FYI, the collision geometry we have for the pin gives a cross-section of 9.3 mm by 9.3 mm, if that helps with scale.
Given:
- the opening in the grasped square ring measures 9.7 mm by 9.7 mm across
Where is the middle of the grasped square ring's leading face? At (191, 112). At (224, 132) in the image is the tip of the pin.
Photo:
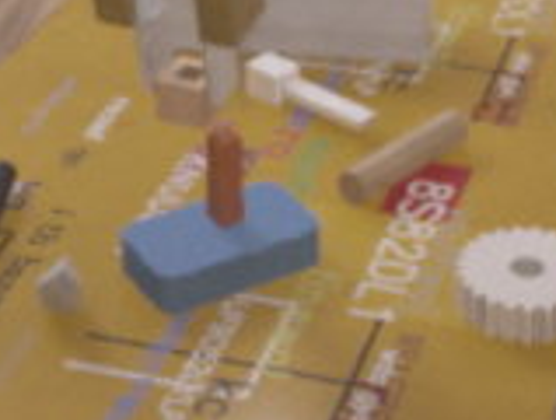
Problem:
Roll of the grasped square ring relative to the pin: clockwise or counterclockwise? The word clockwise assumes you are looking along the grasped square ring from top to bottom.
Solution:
counterclockwise
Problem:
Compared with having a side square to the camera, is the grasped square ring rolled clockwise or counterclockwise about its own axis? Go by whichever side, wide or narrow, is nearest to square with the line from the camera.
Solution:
clockwise
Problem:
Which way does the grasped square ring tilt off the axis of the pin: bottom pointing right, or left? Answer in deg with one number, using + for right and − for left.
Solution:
0.0
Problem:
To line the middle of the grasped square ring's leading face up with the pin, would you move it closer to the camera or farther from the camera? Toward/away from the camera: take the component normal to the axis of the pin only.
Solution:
closer
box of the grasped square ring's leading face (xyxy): [154, 95, 228, 130]
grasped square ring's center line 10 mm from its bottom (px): (191, 86)
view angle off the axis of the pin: 60.3°
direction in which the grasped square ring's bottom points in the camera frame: [-0.01, 0.94, 0.34]
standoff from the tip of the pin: 2.1 mm
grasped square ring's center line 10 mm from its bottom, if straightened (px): (191, 86)
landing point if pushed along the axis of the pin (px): (192, 118)
